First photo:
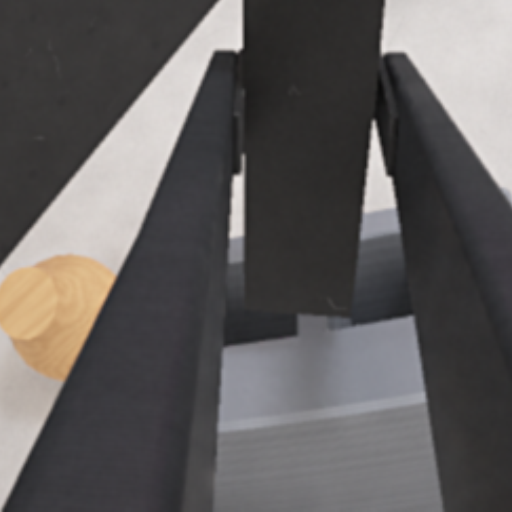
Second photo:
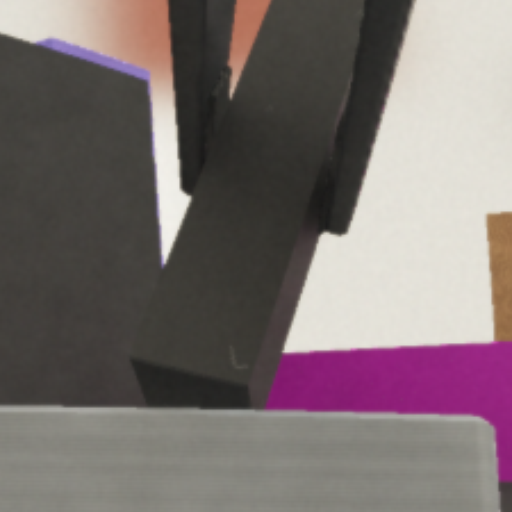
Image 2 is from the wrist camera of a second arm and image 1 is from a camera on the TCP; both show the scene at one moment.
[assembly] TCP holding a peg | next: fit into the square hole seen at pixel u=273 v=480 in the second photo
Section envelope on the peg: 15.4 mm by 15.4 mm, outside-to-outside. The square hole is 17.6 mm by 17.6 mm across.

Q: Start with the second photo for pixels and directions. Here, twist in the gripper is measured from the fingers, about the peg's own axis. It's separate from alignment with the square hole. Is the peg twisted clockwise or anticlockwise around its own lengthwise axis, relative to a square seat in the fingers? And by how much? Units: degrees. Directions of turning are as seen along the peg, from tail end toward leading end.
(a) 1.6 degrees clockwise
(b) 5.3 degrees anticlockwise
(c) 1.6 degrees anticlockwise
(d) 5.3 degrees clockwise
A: d
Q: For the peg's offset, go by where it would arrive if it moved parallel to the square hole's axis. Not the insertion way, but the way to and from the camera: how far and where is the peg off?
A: 4.8 mm too close to the camera
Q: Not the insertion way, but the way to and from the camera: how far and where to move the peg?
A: 4.8 mm farther from the camera
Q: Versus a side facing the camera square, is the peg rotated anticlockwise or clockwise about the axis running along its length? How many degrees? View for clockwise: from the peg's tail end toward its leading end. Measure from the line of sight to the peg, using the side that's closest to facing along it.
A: 14.5 degrees clockwise
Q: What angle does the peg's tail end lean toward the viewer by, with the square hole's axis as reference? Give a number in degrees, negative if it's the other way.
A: 0.2
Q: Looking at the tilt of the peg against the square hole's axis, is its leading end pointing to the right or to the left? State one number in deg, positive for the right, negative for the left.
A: -16.4
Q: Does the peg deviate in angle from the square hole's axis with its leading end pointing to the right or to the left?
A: left
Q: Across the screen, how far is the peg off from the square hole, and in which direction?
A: 10.4 mm to the left
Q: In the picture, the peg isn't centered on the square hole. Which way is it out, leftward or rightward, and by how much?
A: Leftward, 10.4 mm
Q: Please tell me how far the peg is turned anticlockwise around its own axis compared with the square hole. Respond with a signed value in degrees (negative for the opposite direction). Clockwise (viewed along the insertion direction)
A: -5.3
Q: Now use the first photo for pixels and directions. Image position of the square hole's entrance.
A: (378, 275)
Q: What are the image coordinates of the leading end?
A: (301, 275)
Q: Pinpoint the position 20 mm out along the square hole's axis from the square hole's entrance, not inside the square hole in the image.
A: (351, 191)
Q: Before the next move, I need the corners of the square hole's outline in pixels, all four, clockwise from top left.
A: (323, 245), (426, 225), (439, 308), (326, 329)
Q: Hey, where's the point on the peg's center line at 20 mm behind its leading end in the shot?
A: (306, 182)
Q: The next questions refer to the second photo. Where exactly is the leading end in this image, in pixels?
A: (194, 398)
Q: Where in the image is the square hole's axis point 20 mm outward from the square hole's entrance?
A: (273, 341)
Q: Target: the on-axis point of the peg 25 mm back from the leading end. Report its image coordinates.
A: (250, 240)
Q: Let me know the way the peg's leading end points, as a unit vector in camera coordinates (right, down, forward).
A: [-0.32, 0.90, -0.30]
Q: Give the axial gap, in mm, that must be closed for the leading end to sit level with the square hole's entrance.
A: 9.2 mm
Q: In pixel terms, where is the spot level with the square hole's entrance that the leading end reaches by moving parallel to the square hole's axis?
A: (191, 466)
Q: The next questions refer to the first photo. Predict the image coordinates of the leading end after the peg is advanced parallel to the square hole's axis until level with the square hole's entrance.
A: (315, 310)
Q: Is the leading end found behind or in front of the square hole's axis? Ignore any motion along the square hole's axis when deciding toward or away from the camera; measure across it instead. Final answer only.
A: in front
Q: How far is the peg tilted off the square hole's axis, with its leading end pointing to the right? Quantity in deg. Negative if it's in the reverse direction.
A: -15.9
